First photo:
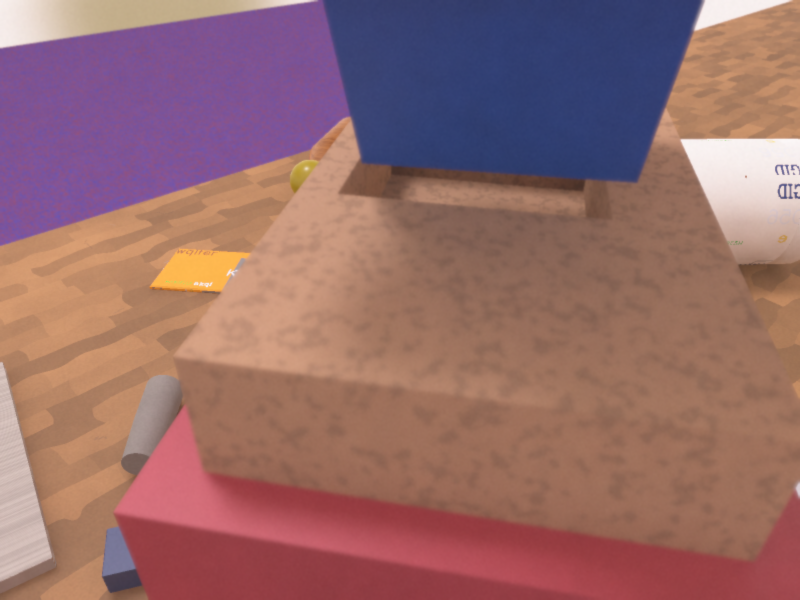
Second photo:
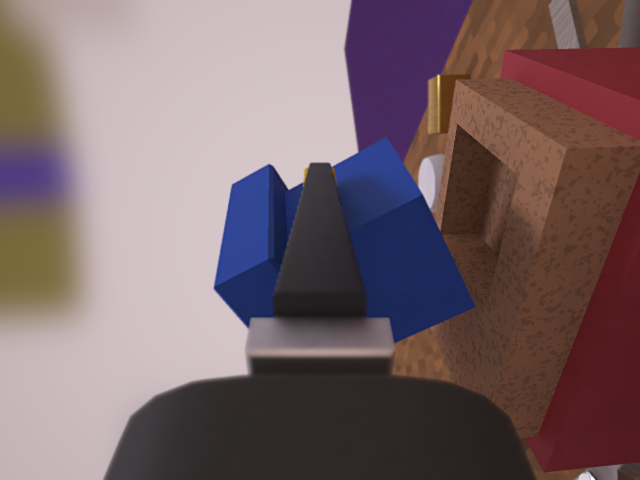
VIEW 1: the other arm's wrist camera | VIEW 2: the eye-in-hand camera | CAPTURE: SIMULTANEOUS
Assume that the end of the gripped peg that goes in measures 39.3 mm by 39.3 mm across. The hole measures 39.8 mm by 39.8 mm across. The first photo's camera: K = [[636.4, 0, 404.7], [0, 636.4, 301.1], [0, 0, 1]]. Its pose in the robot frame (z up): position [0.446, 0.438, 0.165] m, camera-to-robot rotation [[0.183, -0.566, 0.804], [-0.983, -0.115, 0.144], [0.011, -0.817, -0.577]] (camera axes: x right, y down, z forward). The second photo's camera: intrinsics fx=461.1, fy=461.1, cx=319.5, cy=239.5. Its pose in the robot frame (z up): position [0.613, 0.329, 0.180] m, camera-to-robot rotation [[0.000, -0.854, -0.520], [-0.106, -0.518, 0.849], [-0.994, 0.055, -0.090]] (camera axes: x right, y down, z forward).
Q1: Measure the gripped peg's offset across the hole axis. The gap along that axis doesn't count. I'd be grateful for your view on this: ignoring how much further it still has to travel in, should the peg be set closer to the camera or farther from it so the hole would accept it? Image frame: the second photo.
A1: farther

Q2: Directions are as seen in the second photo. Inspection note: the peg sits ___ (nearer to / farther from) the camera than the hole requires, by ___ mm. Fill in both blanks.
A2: Nearer to, 2.5 mm

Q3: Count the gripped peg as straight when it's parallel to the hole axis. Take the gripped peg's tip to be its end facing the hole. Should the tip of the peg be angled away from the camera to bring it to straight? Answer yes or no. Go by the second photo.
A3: yes

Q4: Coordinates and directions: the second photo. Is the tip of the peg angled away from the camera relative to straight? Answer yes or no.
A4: no

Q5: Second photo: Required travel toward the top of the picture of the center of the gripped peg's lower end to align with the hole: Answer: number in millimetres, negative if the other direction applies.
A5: 1.2

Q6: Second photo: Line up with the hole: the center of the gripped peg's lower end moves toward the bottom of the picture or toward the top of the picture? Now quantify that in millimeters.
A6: 1.2 mm up

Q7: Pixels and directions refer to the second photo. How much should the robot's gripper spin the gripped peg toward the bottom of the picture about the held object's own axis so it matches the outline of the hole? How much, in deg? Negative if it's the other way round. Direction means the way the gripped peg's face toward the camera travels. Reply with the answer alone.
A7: 0

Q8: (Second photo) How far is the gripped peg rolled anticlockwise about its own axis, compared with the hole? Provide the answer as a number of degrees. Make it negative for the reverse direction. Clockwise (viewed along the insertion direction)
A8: 0
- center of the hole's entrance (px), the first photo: (482, 154)
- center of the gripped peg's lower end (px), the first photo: (507, 72)
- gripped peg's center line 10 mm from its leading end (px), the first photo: (511, 18)
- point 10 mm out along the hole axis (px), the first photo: (487, 95)
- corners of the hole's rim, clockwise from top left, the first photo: (391, 108), (596, 123), (612, 219), (337, 194)
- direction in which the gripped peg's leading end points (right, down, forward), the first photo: [0.09, 0.45, 0.89]
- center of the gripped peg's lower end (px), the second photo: (428, 217)
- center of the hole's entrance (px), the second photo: (470, 211)
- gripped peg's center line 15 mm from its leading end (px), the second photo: (381, 240)
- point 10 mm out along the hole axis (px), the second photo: (437, 212)
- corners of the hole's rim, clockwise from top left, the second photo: (457, 123), (518, 175), (486, 307), (439, 235)
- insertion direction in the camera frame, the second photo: [0.99, -0.05, 0.09]
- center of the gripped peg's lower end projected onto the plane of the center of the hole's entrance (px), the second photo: (474, 215)
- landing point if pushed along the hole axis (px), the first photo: (499, 155)
